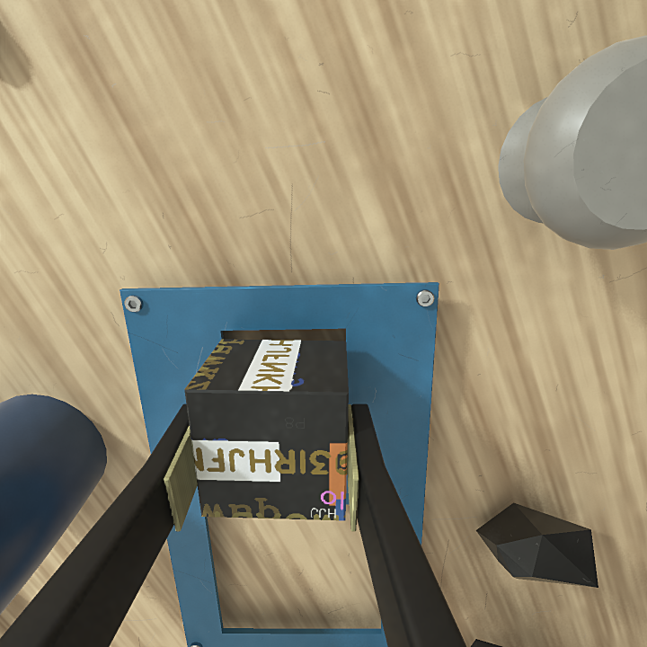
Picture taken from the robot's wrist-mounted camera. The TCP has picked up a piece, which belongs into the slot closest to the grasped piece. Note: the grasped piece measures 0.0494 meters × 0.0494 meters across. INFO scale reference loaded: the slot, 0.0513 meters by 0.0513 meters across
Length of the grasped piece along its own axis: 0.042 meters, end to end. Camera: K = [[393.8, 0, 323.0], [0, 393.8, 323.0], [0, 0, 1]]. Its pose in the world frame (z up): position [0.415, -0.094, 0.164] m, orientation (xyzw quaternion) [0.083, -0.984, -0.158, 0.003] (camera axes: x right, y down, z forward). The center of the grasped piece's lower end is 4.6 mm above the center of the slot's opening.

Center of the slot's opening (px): (286, 386)
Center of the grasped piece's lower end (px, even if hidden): (285, 394)
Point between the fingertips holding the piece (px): (276, 427)
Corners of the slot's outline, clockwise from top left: (220, 330), (346, 328), (346, 437), (232, 438)
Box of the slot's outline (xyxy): [220, 328, 346, 438]
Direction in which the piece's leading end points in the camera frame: [0.04, -0.34, 0.94]
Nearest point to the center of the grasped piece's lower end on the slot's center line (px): (285, 391)
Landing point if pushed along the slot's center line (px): (286, 389)
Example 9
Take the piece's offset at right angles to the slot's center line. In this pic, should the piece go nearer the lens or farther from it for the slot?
Nearer
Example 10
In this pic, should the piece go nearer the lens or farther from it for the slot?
Nearer
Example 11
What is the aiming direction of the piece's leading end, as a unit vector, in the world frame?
[-0.01, -0.03, -1.00]
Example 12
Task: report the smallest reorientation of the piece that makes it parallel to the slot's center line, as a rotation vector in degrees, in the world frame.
[2, -1, 0]
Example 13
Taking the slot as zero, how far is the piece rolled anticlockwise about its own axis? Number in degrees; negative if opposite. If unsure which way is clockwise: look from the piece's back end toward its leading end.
-1.5
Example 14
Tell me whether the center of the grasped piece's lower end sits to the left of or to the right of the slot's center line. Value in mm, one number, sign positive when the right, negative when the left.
0.5
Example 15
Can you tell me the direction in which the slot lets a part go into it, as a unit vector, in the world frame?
[0.00, 0.00, -1.00]
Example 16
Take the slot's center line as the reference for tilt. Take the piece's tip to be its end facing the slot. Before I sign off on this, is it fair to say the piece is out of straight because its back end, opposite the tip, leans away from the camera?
Yes
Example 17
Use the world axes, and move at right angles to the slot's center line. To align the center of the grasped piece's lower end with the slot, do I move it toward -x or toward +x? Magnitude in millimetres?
+x, 0.4 mm
